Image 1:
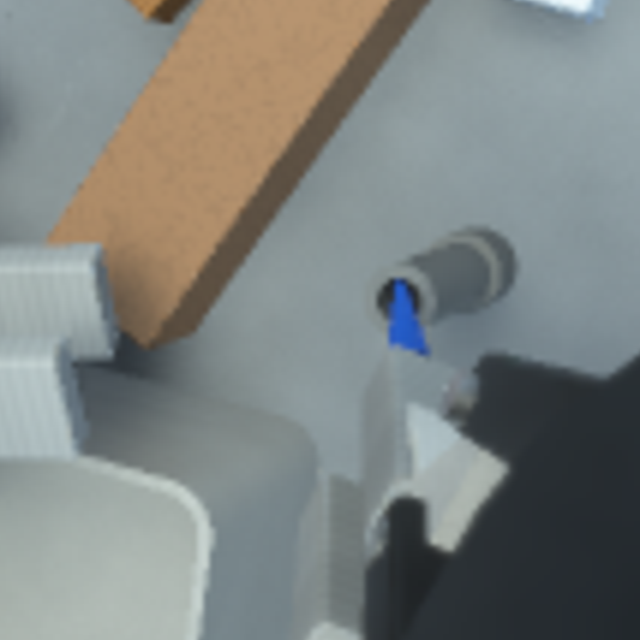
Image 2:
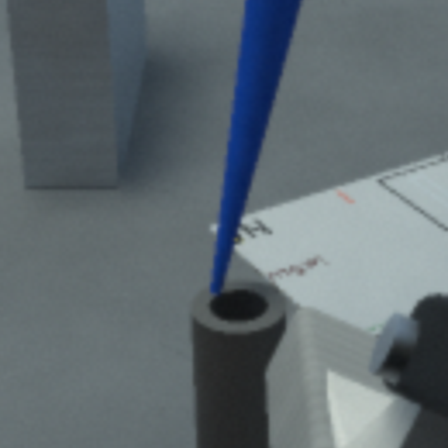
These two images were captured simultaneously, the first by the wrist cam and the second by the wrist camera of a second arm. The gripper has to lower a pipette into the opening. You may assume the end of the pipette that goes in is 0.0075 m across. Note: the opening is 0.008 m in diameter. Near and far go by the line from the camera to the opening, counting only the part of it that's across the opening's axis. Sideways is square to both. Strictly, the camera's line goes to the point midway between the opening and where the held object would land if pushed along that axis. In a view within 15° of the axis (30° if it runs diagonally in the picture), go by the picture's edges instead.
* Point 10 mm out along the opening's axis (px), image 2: (237, 241)
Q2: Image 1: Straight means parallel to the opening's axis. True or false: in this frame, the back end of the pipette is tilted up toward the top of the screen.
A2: False
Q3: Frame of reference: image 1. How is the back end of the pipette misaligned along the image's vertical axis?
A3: Tilted down
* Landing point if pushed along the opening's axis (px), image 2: (215, 303)
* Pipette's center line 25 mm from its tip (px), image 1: (405, 335)
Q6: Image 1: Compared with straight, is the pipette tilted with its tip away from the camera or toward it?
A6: It's tilted with its tip away from the camera.
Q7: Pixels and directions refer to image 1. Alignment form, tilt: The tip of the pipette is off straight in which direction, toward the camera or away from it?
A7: The tip is off straight by 12° away from the camera.
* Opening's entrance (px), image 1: (399, 300)
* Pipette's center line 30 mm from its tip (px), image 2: (258, 74)
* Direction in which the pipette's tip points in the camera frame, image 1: [-0.07, -0.26, 0.96]
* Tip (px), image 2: (215, 293)
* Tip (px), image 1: (400, 284)
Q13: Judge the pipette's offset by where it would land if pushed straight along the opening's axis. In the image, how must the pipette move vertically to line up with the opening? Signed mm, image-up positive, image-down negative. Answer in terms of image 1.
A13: -2.6 mm
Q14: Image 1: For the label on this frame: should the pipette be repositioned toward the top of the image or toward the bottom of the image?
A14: Bottom
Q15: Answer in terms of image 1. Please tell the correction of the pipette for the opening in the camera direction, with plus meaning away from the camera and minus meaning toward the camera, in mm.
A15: +1.8 mm
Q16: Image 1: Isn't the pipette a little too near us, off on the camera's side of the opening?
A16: Yes
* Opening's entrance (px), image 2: (238, 305)
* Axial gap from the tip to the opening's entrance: 1.6 mm
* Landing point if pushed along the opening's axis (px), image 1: (402, 283)
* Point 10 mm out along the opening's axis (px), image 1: (382, 308)
